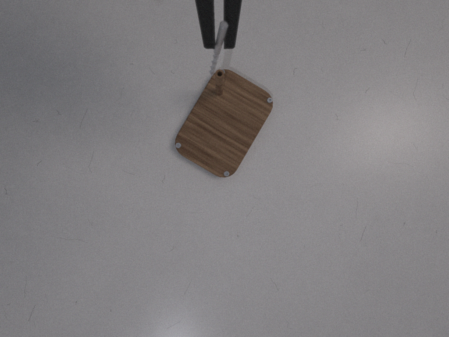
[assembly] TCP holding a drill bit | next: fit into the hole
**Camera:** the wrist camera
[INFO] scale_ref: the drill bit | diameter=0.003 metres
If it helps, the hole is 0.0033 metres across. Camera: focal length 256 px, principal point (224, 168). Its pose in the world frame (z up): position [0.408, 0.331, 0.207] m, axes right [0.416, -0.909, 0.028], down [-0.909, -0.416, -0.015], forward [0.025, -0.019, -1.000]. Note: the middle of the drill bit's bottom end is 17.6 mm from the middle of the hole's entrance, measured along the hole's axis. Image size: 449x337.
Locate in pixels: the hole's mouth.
(219, 73)

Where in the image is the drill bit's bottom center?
(211, 73)

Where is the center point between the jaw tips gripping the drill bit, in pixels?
(219, 46)

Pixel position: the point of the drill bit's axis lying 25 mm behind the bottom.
(215, 56)

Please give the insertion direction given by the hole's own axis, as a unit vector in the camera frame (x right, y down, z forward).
[-0.03, 0.01, 1.00]

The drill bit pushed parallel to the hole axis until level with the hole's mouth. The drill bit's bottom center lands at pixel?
(211, 83)

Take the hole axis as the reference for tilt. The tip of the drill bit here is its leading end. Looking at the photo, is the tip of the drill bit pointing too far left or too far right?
It's pointing too far left.

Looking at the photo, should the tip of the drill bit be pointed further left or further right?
It should be pointed further right.

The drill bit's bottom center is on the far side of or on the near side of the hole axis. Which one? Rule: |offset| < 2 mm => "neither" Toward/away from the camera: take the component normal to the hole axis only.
near side

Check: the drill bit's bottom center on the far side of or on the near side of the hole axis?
near side

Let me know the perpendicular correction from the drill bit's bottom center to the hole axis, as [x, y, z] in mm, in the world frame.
[8.1, -1.8, 0.0]

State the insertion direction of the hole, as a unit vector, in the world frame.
[0.00, 0.00, -1.00]

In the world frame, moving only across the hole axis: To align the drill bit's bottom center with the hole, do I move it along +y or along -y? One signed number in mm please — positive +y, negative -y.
-1.8

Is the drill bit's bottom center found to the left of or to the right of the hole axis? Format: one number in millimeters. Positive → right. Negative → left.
-5.1

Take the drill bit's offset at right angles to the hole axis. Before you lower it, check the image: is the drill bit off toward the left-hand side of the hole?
Yes

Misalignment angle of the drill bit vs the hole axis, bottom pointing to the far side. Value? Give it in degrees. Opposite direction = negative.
+4

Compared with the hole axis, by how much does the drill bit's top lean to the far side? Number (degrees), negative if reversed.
-4
